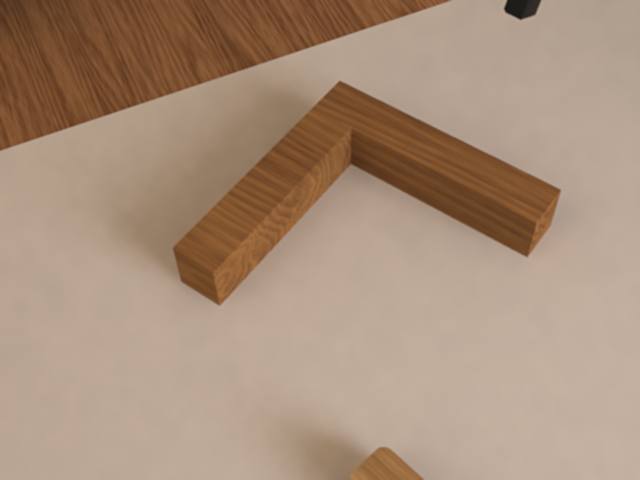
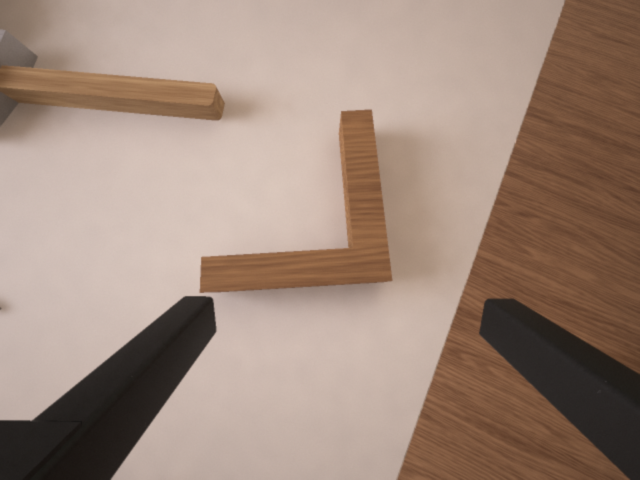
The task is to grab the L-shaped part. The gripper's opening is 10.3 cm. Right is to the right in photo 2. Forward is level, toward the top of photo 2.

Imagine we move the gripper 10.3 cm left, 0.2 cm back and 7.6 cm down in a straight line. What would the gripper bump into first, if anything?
Nothing
